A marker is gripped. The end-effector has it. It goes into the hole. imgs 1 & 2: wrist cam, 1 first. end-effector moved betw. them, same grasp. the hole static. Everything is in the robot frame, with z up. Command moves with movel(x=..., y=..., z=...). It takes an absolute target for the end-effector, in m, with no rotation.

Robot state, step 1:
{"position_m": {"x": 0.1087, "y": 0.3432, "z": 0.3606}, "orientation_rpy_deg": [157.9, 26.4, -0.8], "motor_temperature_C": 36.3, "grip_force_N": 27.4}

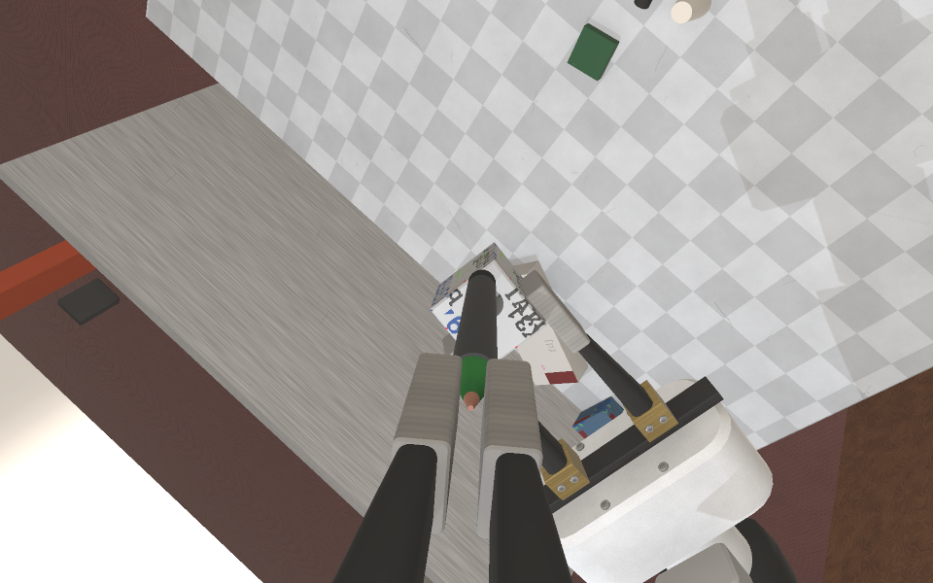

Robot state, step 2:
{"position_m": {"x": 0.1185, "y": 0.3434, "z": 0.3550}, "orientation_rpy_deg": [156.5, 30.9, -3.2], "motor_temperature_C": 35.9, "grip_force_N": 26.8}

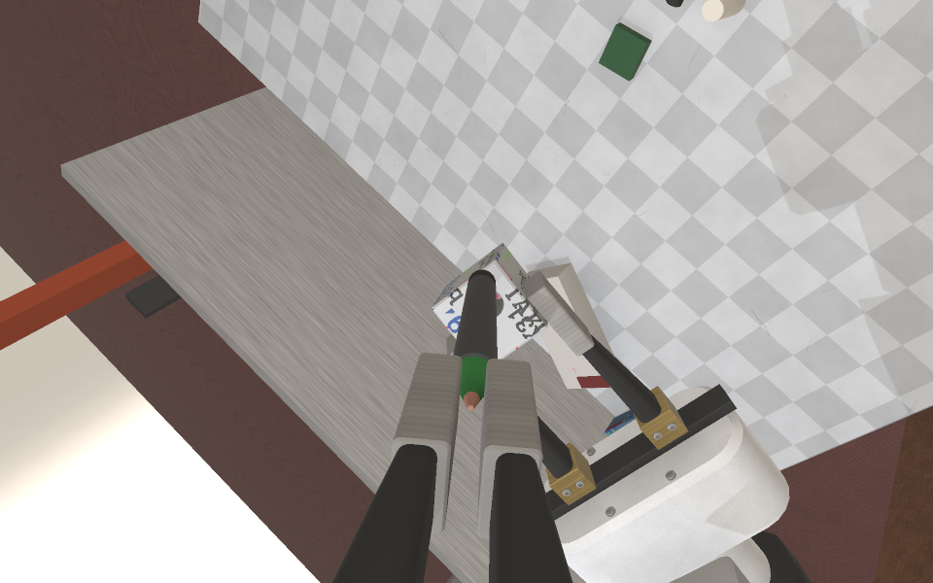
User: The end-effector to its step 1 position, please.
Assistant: movel(x=0.1087, y=0.3432, z=0.3606)
